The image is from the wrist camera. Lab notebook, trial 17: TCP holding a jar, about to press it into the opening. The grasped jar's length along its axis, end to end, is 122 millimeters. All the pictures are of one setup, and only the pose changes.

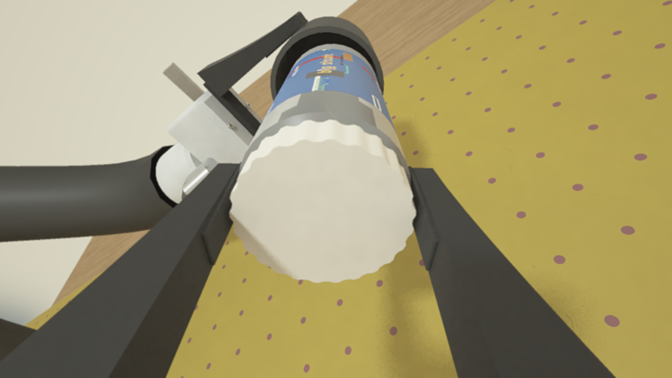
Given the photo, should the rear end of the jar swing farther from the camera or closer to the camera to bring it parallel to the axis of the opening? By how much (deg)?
0°
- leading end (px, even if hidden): [332, 92]

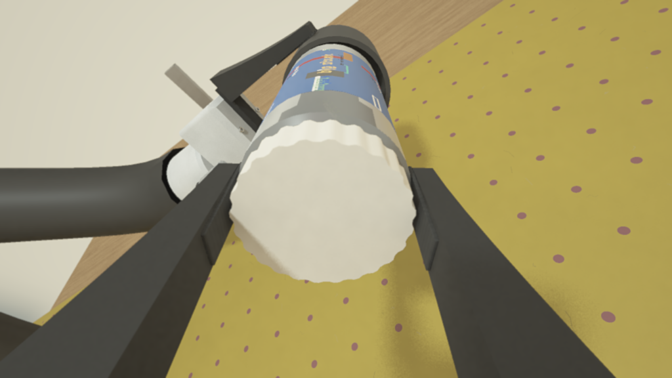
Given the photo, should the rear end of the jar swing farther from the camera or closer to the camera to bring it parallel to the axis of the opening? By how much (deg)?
0°
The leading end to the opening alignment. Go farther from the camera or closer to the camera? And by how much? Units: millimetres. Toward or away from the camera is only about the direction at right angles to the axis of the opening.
5.6 mm farther
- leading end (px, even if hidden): [332, 92]

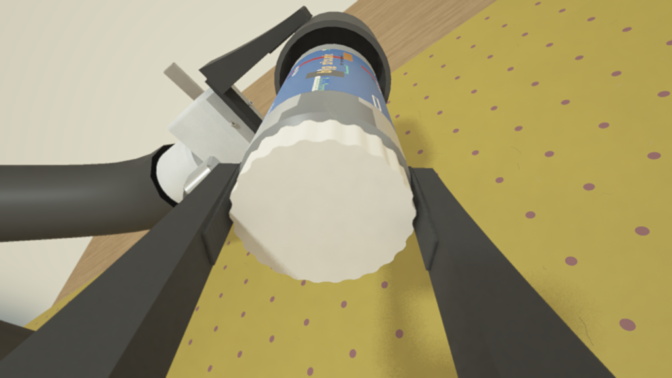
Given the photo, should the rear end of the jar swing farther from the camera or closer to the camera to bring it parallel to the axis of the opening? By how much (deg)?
0°
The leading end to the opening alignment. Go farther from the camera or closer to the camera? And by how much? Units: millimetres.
3.6 mm closer
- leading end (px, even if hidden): [332, 92]

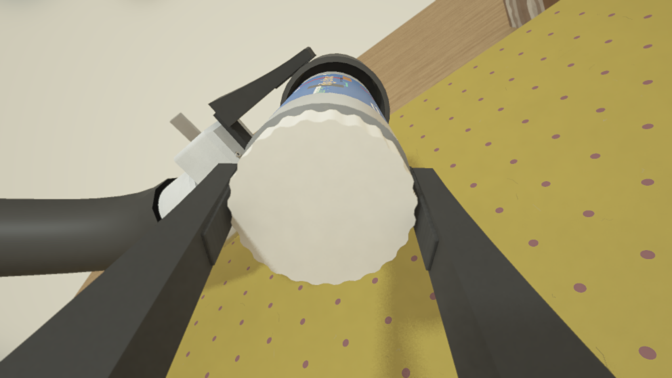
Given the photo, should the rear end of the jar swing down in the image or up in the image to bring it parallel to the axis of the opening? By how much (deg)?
0°
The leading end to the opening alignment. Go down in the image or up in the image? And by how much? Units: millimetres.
0.4 mm up
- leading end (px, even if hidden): [332, 117]

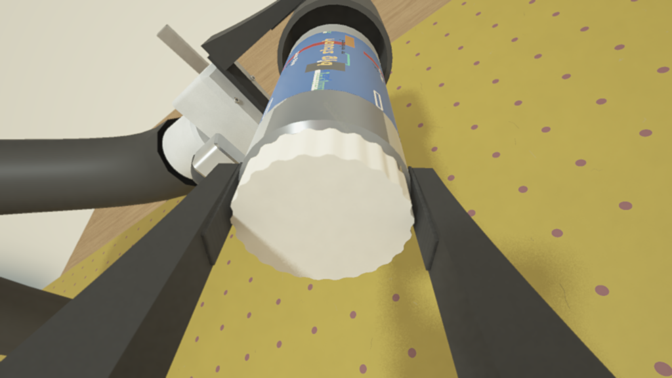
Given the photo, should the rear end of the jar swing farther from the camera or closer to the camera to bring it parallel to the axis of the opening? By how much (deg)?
0°
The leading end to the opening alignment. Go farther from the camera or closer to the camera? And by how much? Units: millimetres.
1.9 mm closer
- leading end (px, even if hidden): [333, 74]

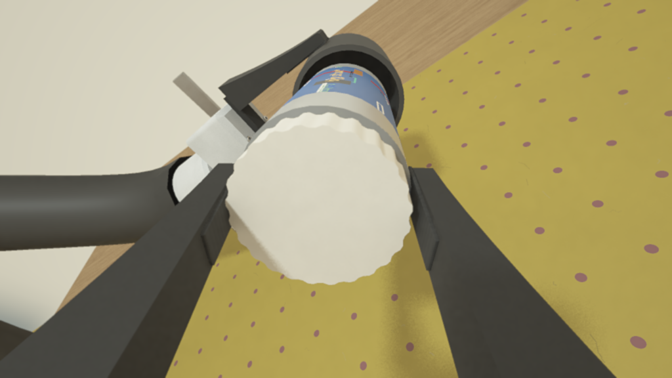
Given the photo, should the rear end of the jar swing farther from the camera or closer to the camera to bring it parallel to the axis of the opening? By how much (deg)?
5° farther
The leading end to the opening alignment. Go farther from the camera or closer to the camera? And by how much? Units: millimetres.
2.0 mm closer
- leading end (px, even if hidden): [344, 110]

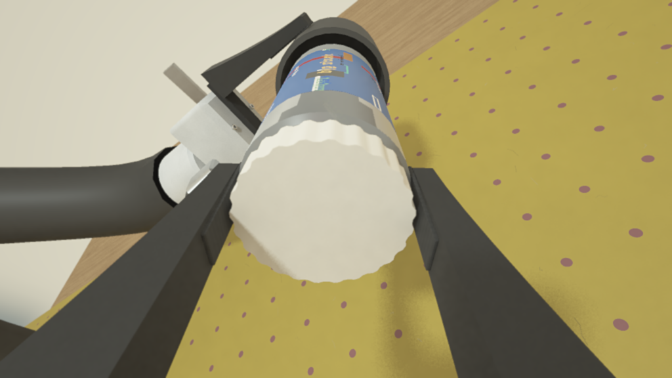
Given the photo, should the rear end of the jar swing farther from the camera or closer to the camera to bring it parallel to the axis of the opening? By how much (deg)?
0°
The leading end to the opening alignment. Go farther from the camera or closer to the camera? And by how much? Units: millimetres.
0.0 mm
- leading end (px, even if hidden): [332, 92]

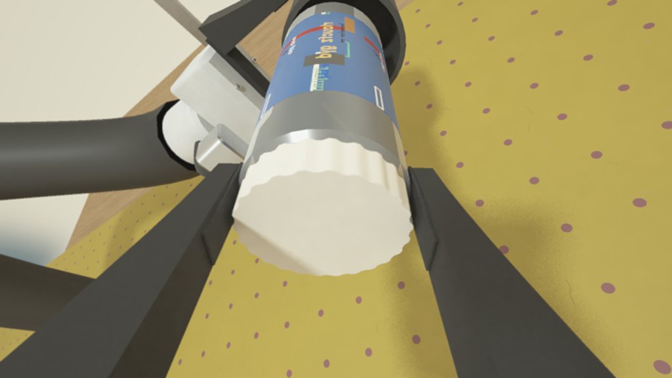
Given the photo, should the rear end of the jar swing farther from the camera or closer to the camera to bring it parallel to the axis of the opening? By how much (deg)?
0°
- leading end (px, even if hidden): [332, 55]
